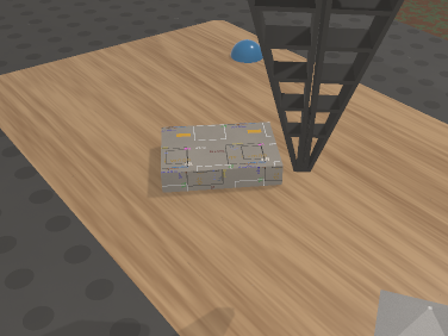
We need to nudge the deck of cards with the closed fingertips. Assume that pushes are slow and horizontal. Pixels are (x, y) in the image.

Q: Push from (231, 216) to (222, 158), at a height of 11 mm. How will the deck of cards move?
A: It slides along with almost no turn.
